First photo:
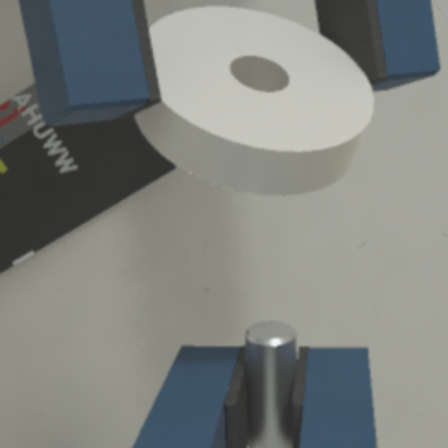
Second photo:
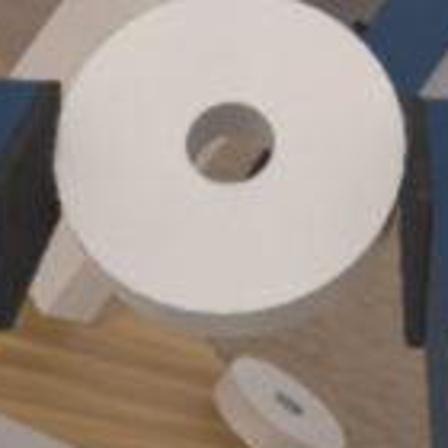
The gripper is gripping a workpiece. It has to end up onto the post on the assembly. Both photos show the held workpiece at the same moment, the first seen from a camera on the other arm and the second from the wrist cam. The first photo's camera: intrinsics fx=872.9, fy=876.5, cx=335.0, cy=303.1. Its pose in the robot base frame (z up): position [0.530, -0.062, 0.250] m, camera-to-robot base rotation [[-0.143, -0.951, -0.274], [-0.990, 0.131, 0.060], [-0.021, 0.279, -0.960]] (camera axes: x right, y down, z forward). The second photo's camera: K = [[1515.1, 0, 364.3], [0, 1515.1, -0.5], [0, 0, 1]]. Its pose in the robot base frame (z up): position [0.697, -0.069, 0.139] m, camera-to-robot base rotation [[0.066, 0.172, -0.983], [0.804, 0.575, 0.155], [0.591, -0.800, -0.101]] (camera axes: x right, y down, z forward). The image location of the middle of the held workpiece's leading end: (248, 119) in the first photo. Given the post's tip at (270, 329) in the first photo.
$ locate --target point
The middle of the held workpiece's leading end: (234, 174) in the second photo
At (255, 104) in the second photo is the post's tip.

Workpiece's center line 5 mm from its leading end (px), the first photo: (254, 95)
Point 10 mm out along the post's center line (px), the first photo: (269, 280)
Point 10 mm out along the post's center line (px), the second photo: (251, 107)
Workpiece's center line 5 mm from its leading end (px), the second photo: (232, 158)
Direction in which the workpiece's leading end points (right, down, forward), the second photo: [-0.02, 0.48, 0.88]
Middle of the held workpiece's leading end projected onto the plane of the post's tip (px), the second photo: (253, 152)
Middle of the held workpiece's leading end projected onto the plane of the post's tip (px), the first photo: (253, 316)
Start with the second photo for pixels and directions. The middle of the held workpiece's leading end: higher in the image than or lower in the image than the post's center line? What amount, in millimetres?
Lower, 6.9 mm
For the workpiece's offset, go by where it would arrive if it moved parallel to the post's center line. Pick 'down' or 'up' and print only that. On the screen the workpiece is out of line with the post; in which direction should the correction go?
up
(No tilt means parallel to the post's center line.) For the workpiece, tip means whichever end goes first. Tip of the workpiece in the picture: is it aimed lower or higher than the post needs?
lower
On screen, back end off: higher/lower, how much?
Higher, 27°
